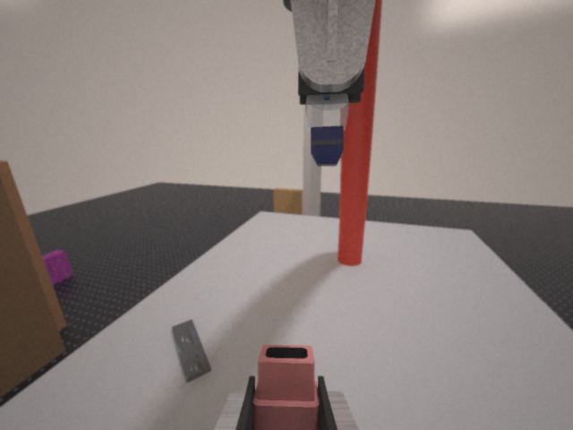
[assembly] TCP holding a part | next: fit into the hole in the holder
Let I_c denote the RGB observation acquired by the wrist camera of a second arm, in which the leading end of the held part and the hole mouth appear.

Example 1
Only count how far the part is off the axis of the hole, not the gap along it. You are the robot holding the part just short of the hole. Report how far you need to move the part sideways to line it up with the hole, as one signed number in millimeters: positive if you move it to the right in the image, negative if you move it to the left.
-14.4 mm
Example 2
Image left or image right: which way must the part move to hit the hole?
Image left
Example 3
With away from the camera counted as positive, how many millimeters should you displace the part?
-8.6 mm
